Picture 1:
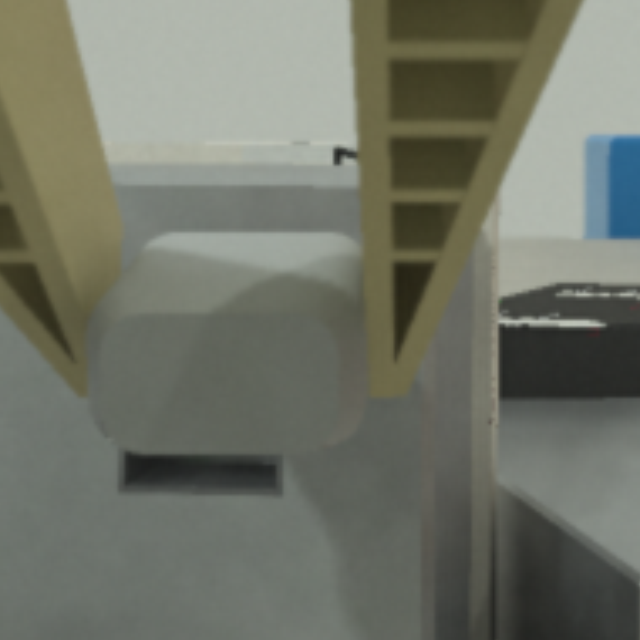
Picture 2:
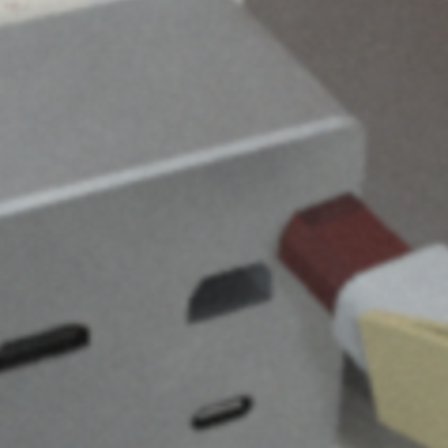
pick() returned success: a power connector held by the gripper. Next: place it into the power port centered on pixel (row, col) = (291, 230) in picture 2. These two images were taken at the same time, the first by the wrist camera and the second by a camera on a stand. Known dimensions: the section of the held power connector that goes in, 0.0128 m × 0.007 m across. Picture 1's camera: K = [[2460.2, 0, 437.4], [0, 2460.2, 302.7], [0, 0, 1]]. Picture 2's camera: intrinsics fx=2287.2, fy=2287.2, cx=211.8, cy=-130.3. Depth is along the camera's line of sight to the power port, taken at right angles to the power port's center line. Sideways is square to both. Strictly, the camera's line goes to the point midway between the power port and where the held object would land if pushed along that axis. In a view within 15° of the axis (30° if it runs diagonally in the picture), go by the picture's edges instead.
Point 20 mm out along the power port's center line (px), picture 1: (151, 478)
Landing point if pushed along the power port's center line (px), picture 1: (282, 268)
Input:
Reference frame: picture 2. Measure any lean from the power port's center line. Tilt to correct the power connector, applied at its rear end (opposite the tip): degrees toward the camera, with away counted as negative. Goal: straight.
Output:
7°
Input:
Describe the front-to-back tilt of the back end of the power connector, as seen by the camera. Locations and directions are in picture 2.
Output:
Leaning away from the camera
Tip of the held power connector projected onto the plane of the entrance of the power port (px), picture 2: (284, 184)
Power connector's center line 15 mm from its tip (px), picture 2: (389, 290)
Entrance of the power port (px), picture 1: (200, 444)
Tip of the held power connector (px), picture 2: (318, 221)
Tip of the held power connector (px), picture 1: (265, 274)
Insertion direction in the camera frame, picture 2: [-0.47, -0.43, 0.77]
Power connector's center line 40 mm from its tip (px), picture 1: (230, 358)
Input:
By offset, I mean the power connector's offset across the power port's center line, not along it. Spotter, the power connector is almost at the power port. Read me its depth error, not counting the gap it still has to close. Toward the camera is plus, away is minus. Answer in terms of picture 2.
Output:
+8.3 mm
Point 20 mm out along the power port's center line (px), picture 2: (305, 381)
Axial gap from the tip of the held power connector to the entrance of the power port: 8.8 mm
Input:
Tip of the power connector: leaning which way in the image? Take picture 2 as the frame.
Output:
Left
